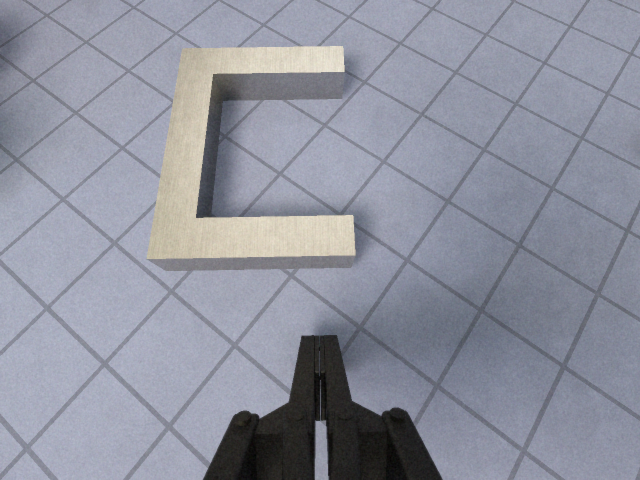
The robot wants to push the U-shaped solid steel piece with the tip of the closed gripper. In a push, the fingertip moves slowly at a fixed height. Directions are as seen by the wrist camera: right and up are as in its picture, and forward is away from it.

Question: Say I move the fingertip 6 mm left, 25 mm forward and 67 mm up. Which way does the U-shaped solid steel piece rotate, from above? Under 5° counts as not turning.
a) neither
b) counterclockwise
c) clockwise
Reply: b
